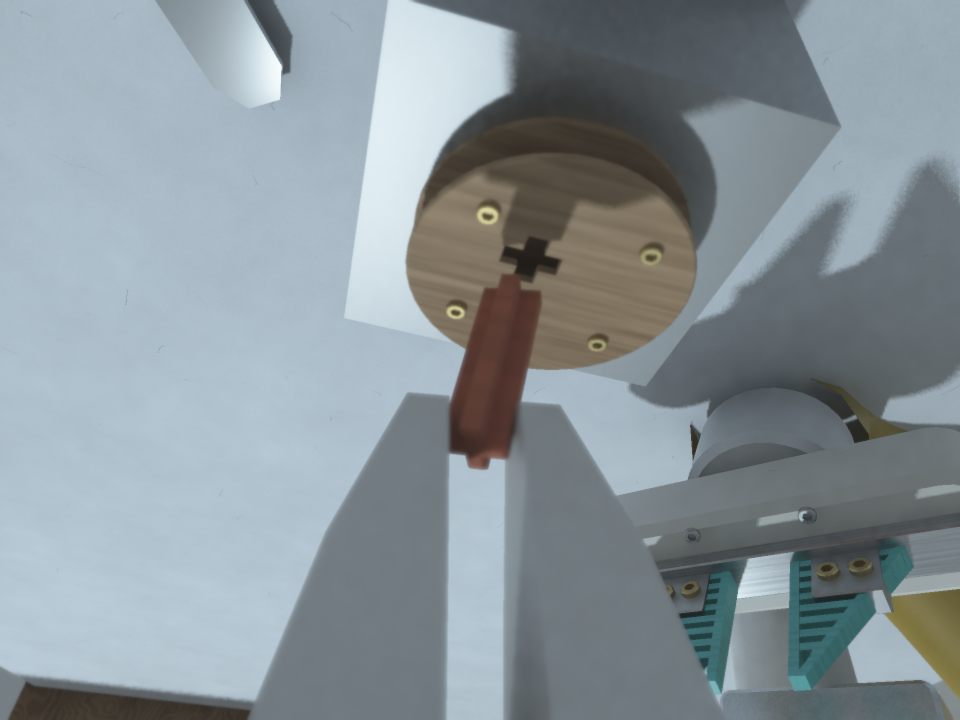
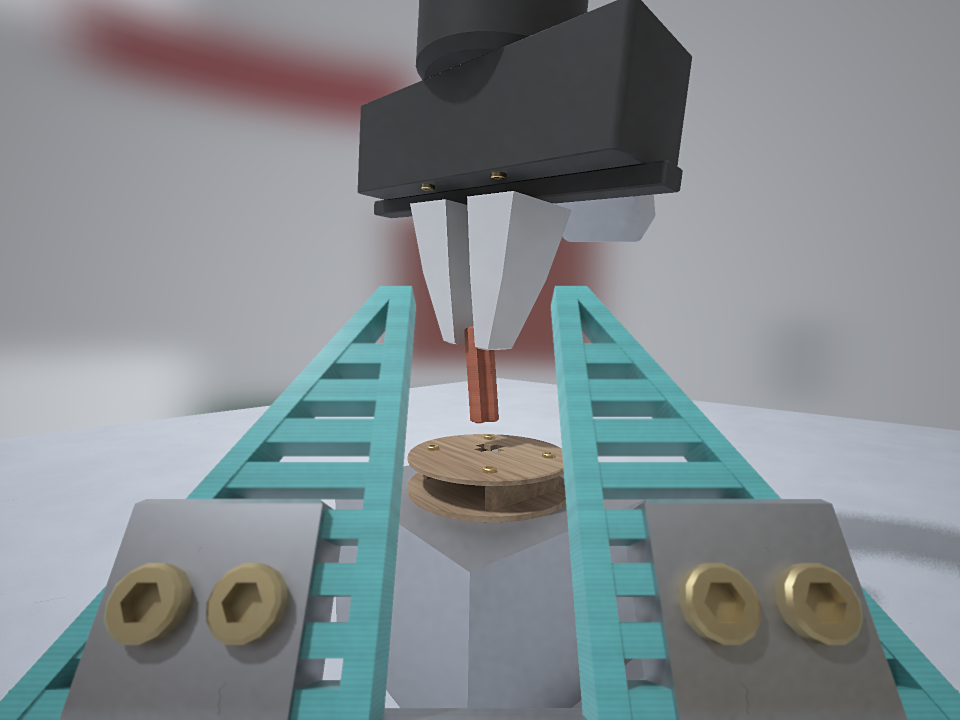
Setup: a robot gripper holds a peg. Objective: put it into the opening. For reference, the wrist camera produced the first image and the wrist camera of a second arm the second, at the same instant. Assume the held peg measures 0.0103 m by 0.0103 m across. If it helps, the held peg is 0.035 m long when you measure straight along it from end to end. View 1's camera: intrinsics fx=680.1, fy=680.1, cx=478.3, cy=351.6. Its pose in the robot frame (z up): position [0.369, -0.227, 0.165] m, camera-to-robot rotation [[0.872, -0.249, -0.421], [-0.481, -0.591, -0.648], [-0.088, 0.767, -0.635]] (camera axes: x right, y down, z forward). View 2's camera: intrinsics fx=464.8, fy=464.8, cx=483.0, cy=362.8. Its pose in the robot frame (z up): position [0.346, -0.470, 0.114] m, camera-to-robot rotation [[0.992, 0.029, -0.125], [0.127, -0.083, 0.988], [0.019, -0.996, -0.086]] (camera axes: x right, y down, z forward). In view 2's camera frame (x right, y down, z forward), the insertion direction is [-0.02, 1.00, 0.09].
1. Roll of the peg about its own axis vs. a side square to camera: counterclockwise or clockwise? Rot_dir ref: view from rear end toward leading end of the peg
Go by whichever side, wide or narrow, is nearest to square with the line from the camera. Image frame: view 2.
Clockwise
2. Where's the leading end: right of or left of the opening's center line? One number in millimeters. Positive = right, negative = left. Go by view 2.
-2
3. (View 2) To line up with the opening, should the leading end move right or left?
Right
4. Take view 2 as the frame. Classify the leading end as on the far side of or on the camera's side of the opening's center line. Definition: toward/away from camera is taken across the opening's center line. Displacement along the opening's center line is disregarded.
Far side
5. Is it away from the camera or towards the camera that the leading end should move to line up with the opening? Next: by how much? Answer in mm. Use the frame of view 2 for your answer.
Towards, 2 mm
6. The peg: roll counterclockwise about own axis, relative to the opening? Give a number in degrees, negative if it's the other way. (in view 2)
+21
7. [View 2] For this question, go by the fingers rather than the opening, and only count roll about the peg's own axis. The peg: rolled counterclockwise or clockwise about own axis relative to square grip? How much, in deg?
Counterclockwise, 15 deg
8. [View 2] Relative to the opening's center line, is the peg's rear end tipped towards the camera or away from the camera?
Away
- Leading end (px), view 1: [513, 293]
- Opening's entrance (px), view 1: [530, 260]
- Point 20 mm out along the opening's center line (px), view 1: [526, 339]
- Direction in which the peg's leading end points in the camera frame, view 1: [0.21, -0.74, 0.64]
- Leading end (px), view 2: [484, 421]
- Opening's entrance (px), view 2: [489, 447]
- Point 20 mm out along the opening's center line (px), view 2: [490, 393]
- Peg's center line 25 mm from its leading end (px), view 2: [480, 353]
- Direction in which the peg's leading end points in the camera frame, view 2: [0.07, 1.00, 0.00]
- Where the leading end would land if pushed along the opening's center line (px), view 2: [484, 446]
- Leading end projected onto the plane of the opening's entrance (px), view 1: [516, 258]
